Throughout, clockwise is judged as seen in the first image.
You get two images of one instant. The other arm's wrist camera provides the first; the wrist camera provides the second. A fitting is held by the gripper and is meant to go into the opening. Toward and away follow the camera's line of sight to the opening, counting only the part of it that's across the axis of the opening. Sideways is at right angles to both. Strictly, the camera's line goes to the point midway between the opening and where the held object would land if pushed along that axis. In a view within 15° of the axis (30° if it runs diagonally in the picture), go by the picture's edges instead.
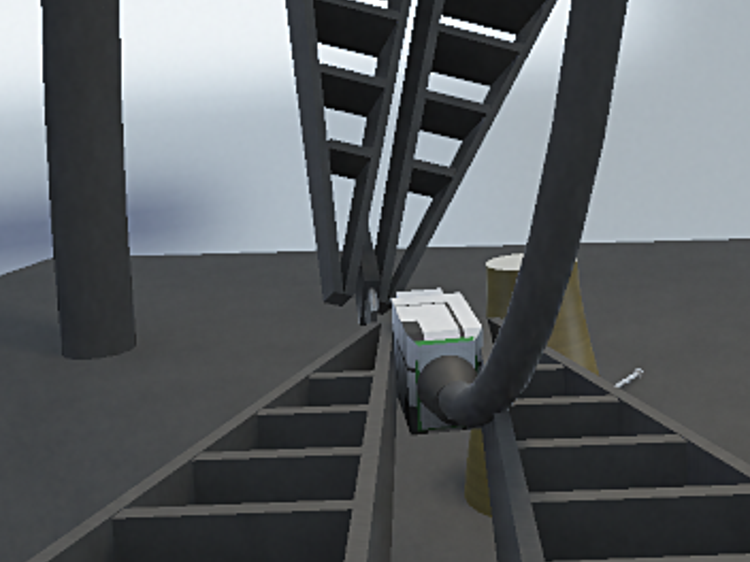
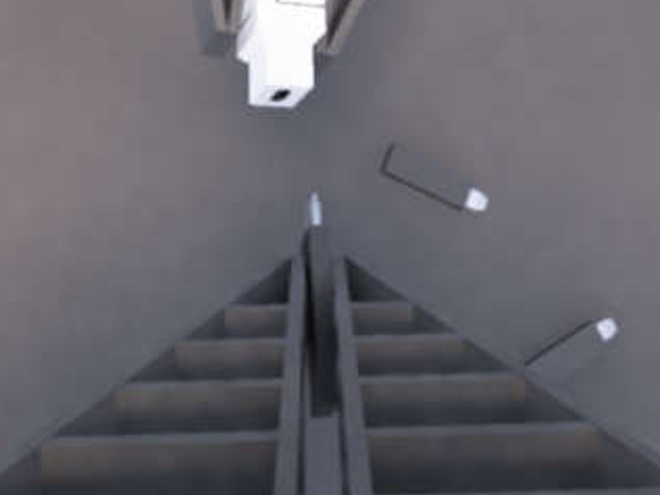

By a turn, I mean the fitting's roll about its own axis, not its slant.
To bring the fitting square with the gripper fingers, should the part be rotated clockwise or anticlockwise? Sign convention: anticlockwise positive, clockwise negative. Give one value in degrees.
-10
